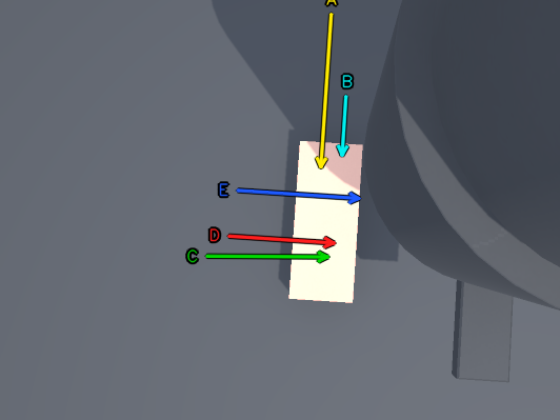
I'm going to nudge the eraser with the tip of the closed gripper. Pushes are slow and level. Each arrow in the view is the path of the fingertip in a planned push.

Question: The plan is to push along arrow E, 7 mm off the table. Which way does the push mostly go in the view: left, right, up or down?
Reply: right

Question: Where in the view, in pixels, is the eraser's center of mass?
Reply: [326, 221]

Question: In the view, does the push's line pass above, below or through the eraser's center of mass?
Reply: Above it

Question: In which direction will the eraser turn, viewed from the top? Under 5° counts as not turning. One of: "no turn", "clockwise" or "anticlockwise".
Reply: clockwise
